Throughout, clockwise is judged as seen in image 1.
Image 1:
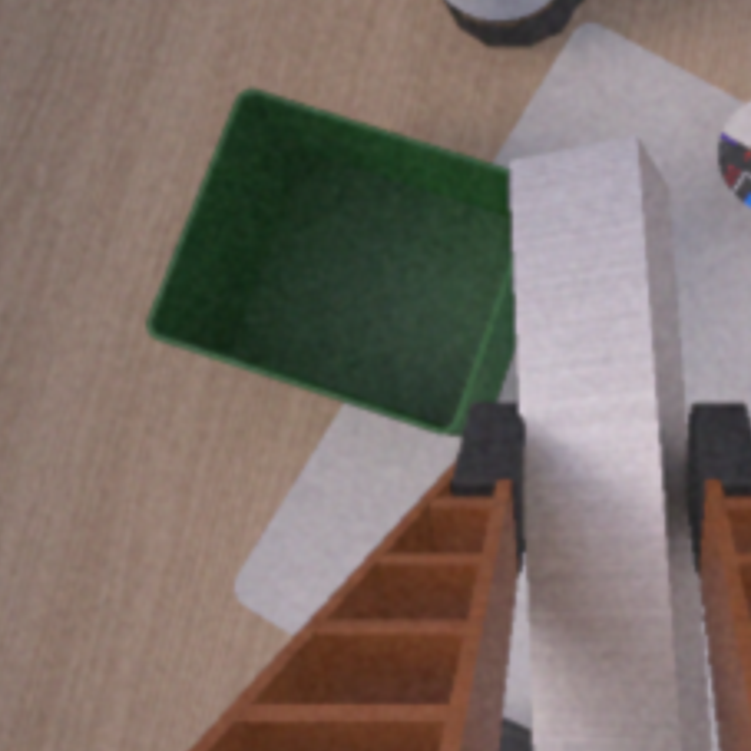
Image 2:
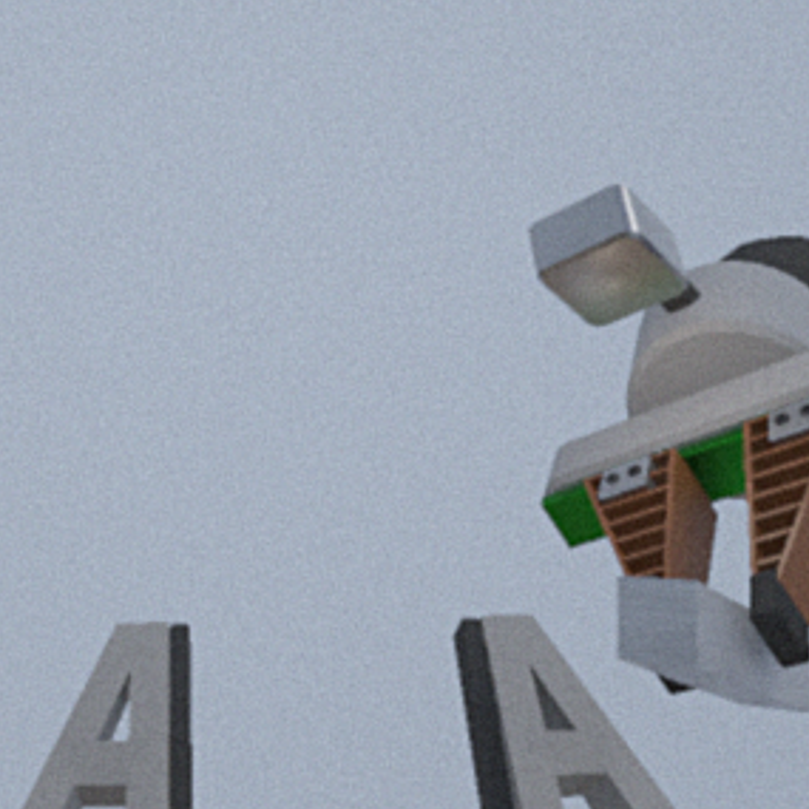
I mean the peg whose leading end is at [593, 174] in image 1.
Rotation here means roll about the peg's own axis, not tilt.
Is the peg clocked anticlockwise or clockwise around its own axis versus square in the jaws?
Anticlockwise
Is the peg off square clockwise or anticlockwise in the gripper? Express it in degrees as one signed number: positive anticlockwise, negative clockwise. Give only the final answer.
17.6
